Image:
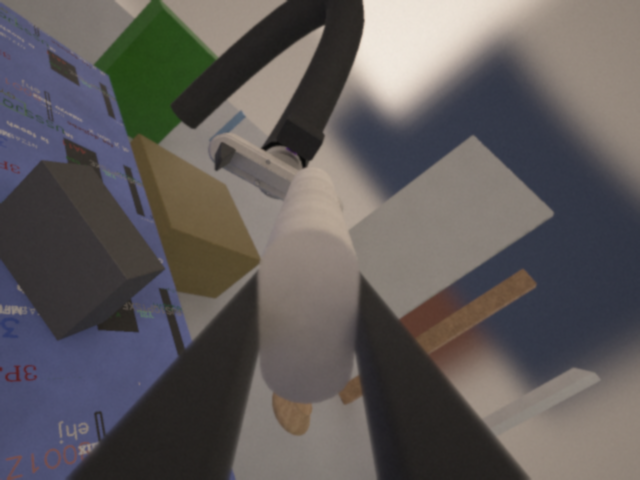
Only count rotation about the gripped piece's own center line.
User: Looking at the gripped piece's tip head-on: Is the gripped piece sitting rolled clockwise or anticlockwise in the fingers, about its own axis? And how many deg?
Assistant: 0°
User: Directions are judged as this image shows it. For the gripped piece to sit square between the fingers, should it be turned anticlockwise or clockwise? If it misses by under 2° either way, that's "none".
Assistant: none
